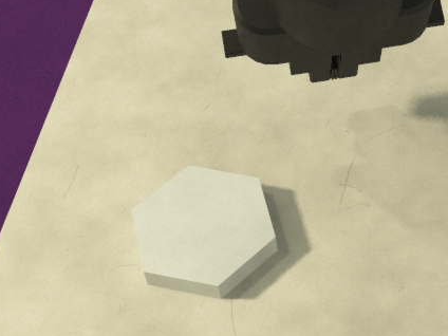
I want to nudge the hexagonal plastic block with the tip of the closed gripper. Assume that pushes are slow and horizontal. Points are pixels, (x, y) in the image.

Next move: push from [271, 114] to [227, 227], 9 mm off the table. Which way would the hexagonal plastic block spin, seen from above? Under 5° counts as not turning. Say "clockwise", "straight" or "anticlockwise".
clockwise

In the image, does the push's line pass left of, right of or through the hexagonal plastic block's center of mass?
Right of it

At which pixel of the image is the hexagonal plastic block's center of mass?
[204, 229]

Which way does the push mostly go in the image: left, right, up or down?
down
